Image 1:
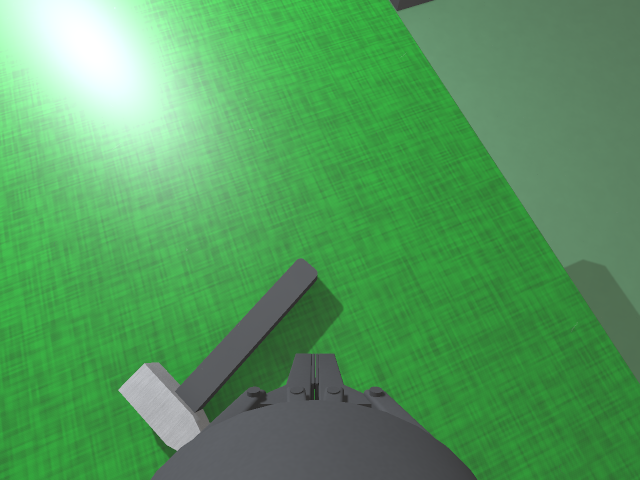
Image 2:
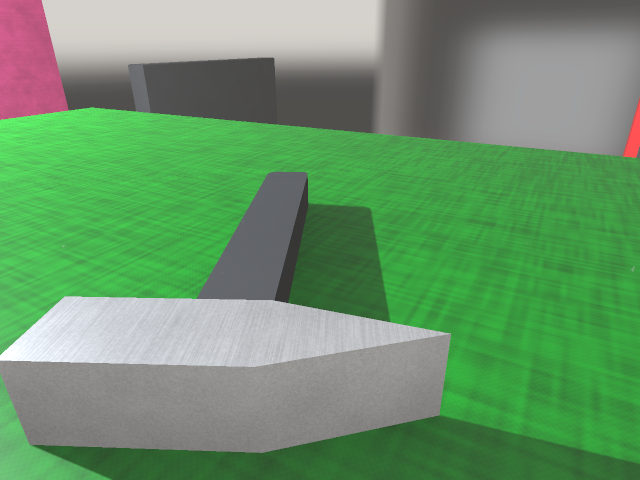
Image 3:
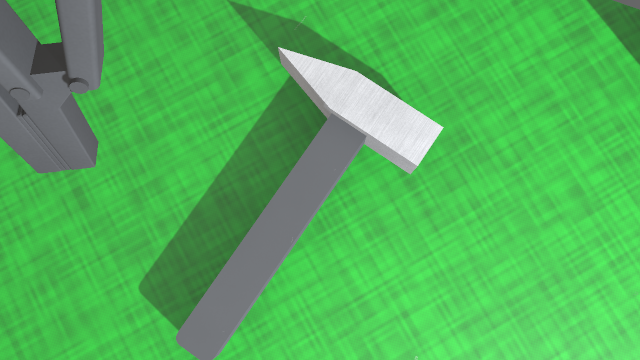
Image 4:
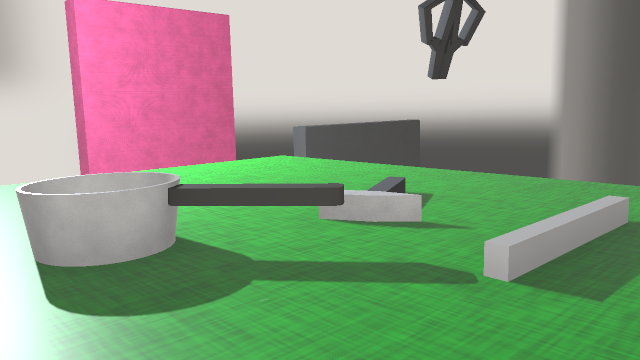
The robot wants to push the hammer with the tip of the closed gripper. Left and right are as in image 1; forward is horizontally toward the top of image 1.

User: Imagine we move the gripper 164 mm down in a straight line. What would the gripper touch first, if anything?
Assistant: The table
